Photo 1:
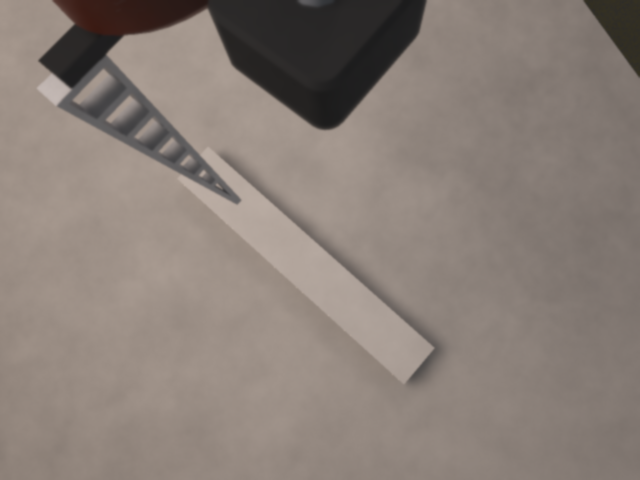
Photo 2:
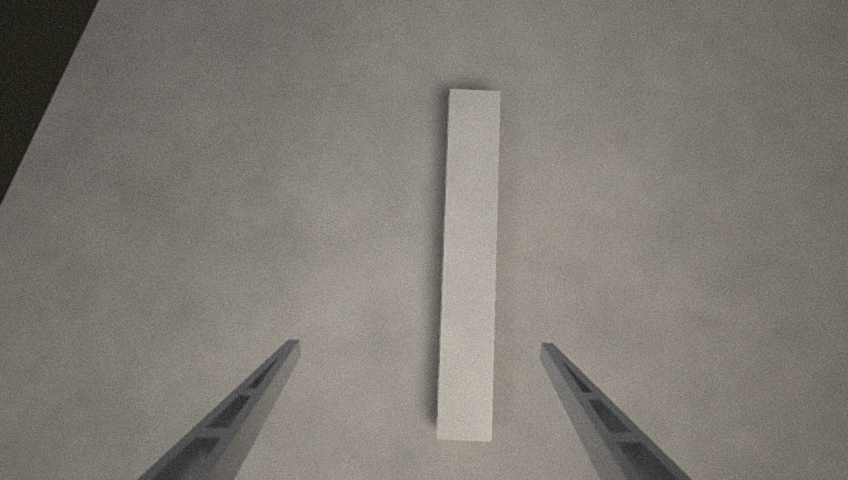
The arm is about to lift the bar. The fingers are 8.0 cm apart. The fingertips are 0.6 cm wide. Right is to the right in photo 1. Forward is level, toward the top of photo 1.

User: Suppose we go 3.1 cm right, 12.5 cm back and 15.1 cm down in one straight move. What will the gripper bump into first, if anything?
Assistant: The bar
